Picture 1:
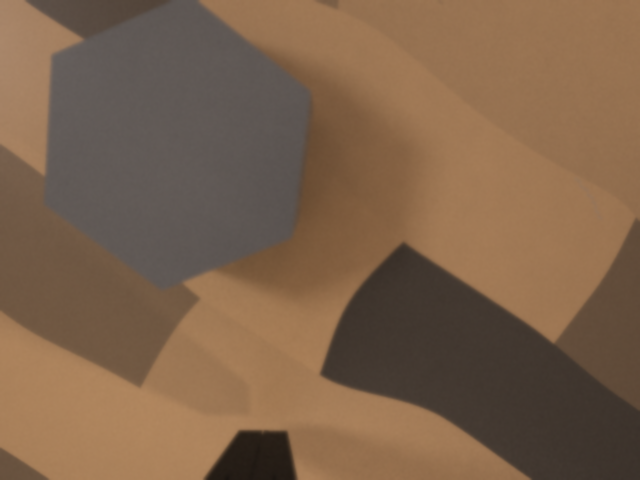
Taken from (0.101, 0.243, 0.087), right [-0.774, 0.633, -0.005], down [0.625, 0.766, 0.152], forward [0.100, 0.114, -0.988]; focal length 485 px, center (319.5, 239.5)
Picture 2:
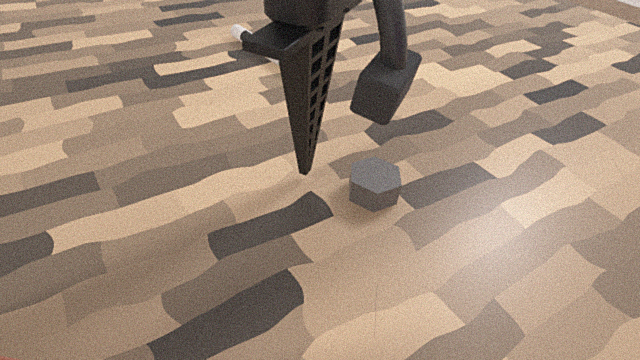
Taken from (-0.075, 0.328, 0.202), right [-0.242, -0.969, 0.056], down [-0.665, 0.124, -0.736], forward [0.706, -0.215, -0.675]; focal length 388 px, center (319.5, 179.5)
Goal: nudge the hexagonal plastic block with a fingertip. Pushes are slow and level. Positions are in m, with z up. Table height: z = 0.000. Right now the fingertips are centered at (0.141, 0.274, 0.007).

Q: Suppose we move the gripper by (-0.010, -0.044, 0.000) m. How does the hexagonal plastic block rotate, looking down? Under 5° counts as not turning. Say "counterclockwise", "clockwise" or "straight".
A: clockwise
